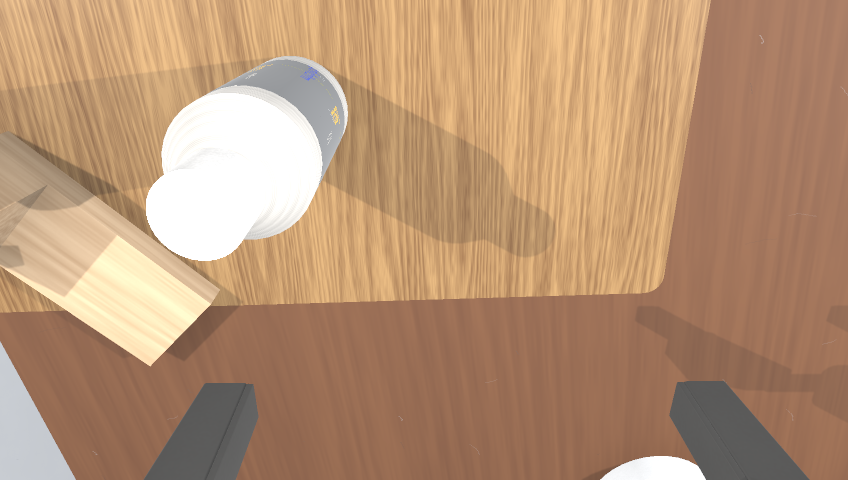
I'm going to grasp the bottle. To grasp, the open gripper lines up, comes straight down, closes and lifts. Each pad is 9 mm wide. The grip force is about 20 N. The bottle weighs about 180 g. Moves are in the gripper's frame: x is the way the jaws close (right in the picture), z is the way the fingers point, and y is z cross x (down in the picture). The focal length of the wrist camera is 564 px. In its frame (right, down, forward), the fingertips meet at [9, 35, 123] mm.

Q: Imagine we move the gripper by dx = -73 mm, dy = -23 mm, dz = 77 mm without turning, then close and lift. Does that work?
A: Yes.
